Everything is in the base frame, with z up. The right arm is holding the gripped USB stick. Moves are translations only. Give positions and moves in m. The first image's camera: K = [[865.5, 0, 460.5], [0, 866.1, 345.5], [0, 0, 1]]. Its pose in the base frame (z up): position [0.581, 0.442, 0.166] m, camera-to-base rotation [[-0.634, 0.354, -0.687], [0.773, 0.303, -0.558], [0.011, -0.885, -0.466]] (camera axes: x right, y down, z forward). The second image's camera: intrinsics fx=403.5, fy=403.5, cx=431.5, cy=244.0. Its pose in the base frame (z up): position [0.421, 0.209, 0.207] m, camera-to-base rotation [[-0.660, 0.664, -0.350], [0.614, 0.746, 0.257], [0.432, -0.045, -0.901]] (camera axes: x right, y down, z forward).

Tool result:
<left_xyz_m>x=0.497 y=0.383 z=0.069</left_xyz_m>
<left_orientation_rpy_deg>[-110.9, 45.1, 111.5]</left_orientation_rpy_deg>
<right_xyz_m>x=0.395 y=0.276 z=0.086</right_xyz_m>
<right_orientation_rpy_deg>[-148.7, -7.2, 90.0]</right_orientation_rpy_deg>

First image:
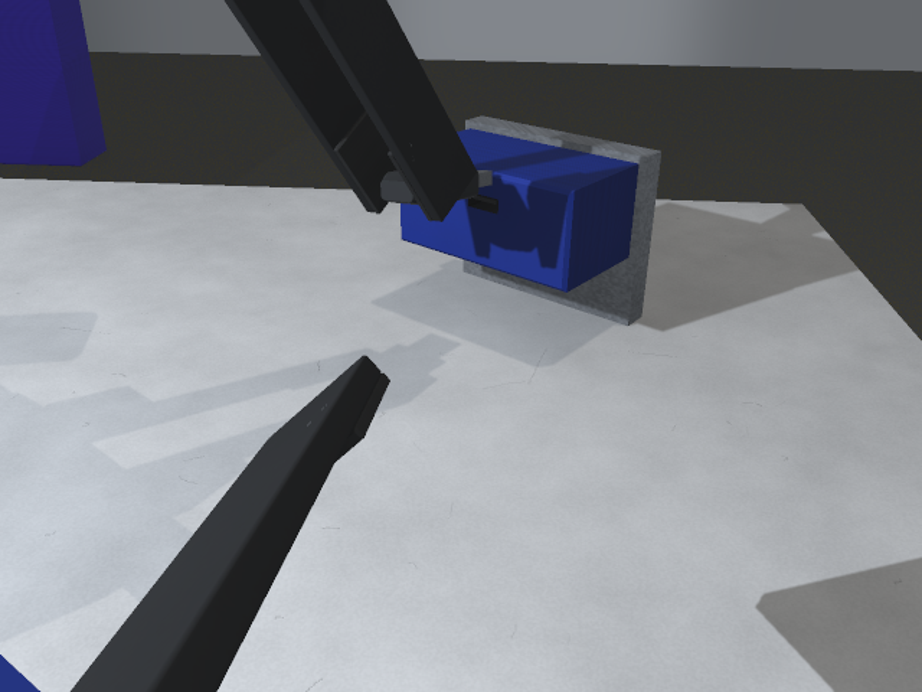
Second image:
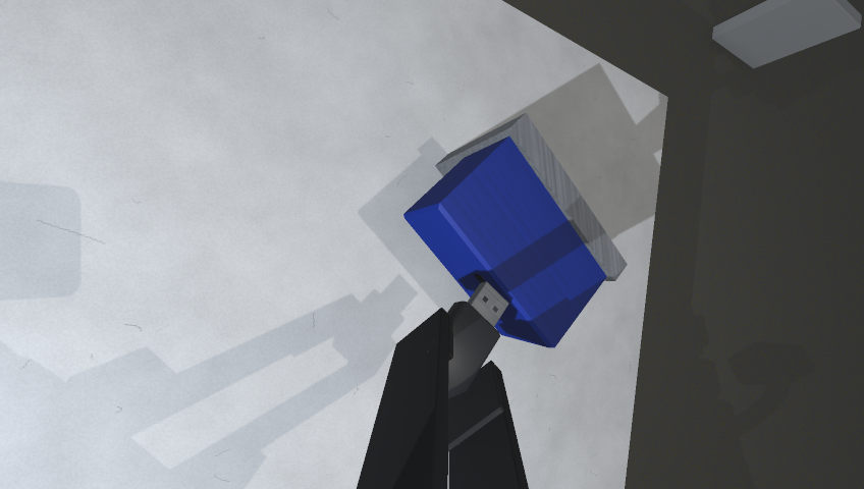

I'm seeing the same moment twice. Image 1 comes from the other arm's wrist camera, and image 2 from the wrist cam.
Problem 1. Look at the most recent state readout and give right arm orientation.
[-148.7, -7.2, 90.0]
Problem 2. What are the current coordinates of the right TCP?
x=0.395 y=0.276 z=0.086
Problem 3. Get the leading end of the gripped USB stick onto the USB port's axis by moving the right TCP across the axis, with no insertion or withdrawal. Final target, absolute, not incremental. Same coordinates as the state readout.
x=0.395 y=0.276 z=0.076
